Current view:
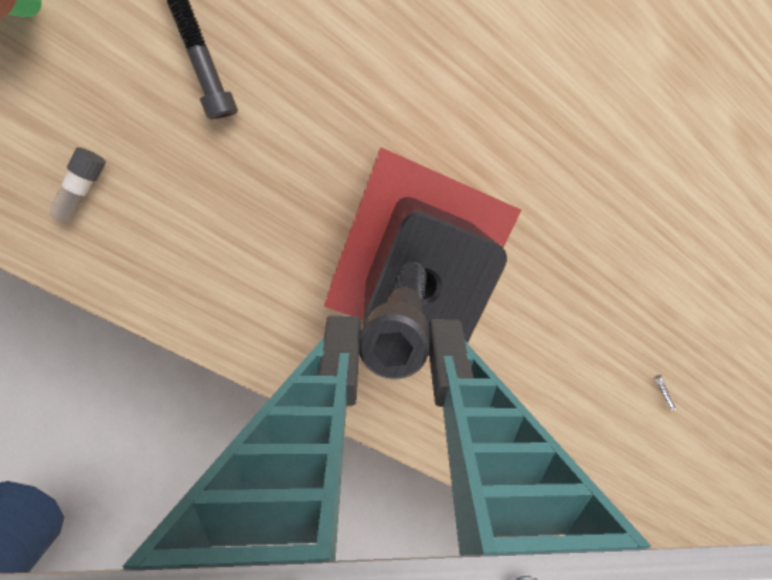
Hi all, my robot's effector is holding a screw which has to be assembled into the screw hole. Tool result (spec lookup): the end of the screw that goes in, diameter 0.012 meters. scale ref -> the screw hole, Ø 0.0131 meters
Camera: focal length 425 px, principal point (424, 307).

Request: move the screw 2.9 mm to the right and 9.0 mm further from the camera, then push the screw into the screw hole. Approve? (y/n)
No. Swing the screw's rear end 8° to the right and 3° further from the camera, pivoting on its tip. Then make that move, and push it straight in.
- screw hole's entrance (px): (423, 286)
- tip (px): (412, 275)
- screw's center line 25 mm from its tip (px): (407, 293)
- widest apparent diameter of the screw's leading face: 28 px
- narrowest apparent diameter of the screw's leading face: 27 px
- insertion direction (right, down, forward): [-0.11, -0.35, 0.93]
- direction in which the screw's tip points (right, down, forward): [0.04, -0.34, 0.94]
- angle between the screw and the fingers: 20°
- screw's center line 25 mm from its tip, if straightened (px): (418, 294)
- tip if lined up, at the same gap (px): (425, 292)
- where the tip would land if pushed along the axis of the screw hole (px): (410, 270)
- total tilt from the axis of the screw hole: 9°
